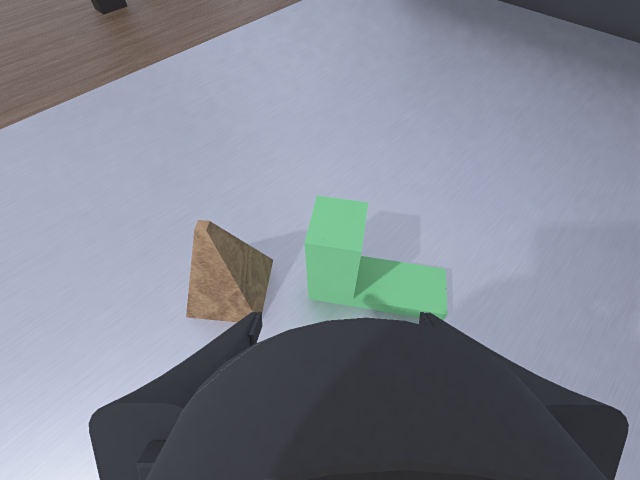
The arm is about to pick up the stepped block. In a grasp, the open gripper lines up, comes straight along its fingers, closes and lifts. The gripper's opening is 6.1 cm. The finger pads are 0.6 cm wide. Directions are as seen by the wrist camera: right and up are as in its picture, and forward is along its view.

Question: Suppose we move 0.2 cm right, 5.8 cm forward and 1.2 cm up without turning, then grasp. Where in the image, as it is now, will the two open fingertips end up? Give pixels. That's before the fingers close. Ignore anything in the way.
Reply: [283, 273] and [392, 273]

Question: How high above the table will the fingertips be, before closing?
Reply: 4.2 cm

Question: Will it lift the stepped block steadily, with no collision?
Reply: No.
